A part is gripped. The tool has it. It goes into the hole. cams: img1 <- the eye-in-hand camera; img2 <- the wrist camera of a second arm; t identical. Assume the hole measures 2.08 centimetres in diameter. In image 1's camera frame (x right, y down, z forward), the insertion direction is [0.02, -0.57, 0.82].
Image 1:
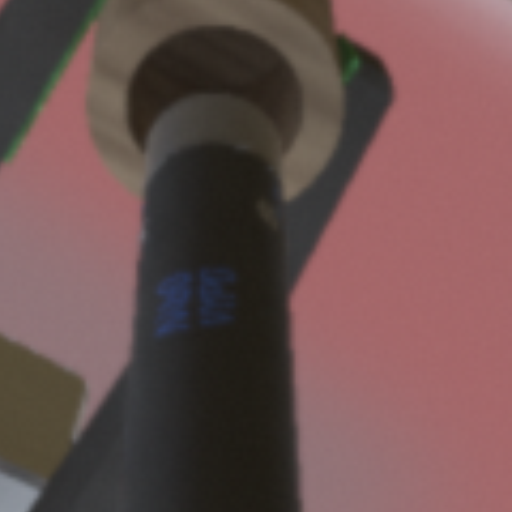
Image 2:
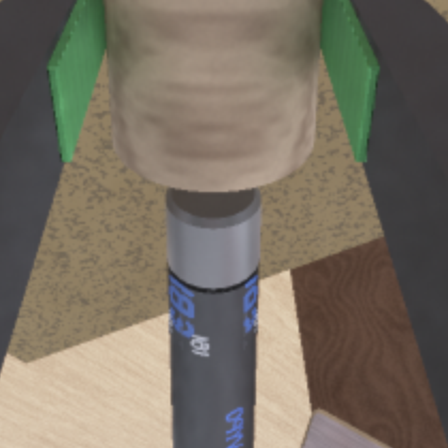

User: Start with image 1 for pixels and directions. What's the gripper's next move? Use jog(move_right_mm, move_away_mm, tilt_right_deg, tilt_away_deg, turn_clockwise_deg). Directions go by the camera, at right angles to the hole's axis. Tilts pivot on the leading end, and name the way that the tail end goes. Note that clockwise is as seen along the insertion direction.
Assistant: jog(0.0, 0.0, 0, 0, 0)
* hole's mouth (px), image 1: (214, 108)
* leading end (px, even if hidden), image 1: (214, 151)
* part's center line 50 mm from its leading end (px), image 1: (211, 415)
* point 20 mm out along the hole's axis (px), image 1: (213, 192)
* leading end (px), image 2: (213, 190)
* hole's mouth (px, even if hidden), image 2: (213, 130)
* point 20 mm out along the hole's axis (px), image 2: (213, 240)
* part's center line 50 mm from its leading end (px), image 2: (213, 425)
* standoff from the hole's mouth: 10.6 mm
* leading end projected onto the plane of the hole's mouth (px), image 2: (213, 130)
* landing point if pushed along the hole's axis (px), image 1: (214, 108)
